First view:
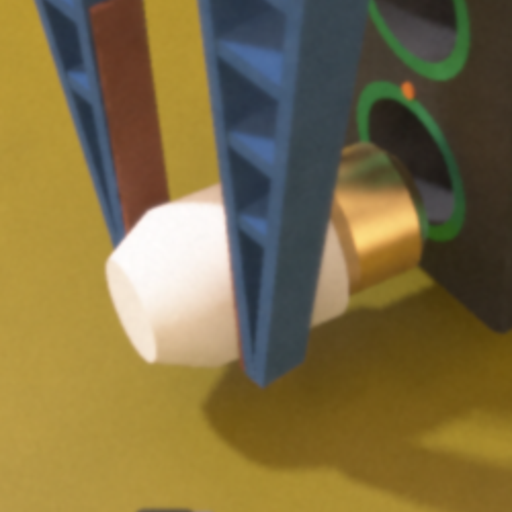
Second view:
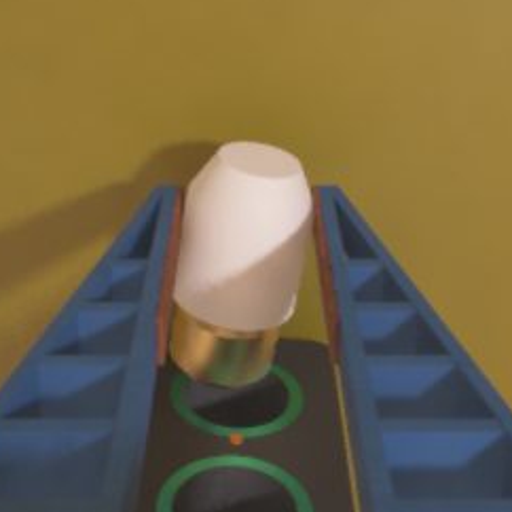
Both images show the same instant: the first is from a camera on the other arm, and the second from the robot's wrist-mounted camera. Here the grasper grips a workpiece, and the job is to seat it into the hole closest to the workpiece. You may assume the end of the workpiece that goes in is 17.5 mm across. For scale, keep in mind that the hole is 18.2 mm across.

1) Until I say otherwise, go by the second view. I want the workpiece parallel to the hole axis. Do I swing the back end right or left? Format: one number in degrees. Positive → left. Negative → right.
7
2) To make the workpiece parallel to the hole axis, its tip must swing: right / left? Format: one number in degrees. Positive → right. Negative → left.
7
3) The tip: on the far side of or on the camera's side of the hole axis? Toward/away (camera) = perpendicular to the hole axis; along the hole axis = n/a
Far side
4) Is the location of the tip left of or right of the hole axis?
Left
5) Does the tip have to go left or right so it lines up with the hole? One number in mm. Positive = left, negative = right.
-3.5
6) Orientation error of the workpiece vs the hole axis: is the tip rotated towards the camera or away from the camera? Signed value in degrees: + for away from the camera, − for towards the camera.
0
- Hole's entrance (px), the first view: [410, 162]
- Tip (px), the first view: [402, 199]
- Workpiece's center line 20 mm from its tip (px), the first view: [265, 255]
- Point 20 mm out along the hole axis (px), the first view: [284, 228]
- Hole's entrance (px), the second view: [236, 393]
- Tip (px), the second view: [217, 366]
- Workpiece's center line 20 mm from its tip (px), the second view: [239, 262]
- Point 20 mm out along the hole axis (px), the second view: [244, 288]
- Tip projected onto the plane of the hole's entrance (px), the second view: [216, 386]
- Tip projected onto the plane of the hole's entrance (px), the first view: [426, 186]
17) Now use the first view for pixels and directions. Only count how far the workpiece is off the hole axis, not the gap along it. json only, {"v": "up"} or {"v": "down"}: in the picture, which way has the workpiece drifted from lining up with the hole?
{"v": "down"}
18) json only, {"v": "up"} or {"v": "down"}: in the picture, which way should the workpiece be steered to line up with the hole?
{"v": "up"}
